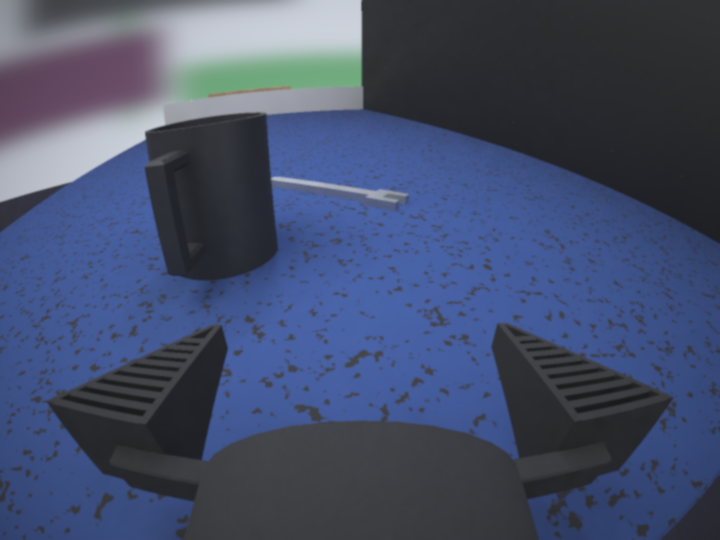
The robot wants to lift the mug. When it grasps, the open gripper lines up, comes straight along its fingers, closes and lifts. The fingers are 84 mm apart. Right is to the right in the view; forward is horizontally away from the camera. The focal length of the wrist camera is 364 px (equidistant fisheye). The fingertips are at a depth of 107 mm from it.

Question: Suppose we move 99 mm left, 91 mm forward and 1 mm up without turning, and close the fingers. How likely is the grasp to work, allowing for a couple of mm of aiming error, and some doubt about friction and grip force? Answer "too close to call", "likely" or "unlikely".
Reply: likely

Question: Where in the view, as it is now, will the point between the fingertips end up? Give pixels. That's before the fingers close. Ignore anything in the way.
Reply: (183, 227)
